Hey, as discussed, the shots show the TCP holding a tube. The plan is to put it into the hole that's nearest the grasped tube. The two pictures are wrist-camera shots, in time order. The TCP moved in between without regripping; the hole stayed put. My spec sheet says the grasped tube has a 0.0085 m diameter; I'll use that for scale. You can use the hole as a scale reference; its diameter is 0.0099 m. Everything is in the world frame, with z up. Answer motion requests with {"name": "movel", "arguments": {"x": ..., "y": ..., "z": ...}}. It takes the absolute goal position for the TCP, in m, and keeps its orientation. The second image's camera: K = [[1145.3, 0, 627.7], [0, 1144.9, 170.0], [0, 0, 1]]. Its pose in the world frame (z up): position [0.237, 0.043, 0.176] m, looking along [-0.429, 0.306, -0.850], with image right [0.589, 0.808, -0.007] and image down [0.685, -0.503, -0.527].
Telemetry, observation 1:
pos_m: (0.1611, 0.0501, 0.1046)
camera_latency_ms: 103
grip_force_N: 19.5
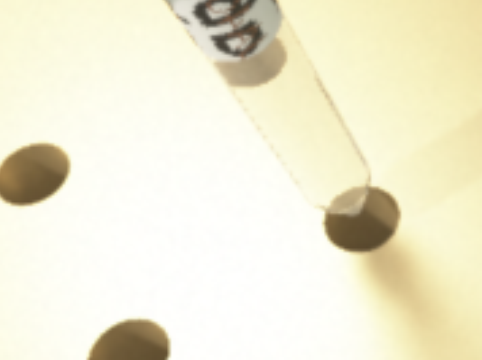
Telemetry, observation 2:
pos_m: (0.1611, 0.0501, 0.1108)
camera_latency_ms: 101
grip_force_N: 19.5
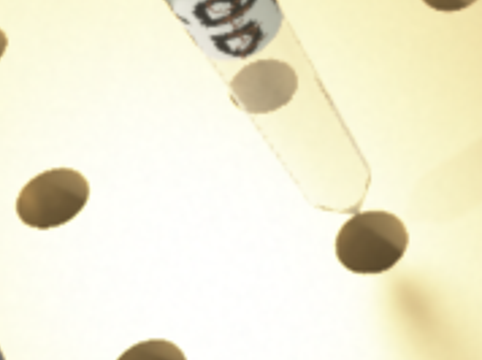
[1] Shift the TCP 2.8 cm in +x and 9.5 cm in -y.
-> {"name": "movel", "arguments": {"x": 0.1891, "y": -0.0449, "z": 0.1108}}

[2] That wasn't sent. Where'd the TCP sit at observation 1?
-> (0.1611, 0.0501, 0.1046)
